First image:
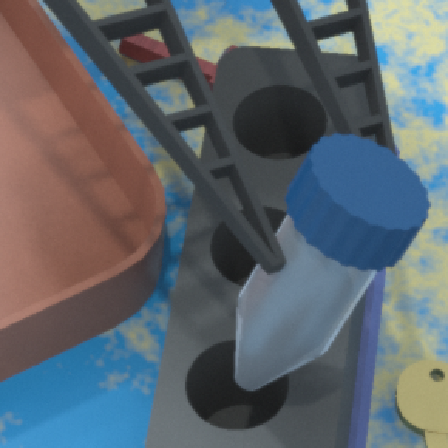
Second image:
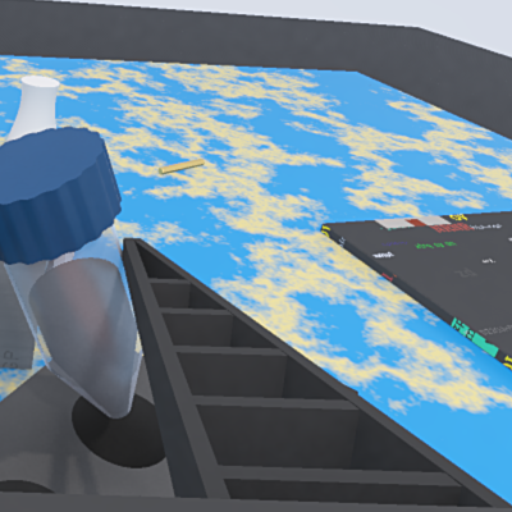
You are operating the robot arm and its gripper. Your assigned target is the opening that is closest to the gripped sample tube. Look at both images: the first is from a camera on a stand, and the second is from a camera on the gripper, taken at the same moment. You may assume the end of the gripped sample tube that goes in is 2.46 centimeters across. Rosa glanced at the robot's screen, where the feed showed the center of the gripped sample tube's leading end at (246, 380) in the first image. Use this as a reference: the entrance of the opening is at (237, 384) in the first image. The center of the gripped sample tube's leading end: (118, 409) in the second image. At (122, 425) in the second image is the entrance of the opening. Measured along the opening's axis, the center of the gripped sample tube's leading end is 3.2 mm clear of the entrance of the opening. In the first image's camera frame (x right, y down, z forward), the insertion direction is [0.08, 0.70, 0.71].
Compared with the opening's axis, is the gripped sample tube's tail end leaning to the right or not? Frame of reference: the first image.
yes
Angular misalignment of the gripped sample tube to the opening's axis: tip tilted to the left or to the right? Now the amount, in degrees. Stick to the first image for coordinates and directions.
28° left
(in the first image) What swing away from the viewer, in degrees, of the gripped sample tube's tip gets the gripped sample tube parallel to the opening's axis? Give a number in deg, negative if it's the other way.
12
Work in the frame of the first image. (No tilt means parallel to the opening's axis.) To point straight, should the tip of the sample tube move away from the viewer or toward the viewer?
away
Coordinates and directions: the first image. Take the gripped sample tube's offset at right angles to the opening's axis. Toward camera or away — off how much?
1.2 mm toward the camera.
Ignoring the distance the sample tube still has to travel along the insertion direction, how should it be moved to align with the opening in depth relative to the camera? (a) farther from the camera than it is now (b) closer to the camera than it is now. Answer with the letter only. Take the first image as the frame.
a
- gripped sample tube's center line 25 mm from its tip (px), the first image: (289, 311)
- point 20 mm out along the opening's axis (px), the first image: (232, 339)
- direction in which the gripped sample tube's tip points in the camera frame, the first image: [-0.39, 0.78, 0.50]
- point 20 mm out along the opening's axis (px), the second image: (145, 365)
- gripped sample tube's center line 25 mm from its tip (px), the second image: (90, 332)
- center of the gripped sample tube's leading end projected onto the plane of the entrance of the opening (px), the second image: (114, 418)
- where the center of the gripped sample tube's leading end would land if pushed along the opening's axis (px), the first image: (247, 387)
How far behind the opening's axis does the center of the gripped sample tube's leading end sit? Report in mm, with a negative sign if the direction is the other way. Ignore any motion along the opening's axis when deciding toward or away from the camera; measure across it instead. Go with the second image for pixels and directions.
1.3
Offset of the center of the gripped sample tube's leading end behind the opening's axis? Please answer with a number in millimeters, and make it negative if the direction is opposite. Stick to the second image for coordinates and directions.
1.3
